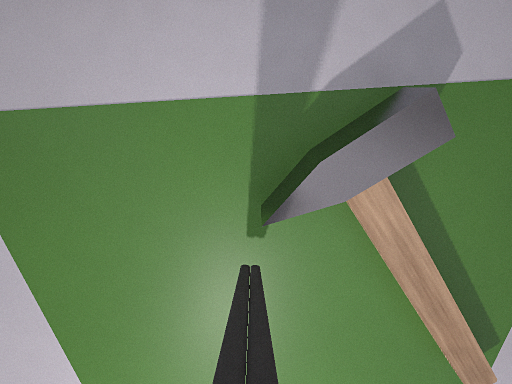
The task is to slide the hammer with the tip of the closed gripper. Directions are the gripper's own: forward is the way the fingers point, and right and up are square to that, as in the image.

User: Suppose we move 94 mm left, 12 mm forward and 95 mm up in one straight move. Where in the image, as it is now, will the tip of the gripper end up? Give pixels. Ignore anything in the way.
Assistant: (53, 88)

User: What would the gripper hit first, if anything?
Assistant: Nothing
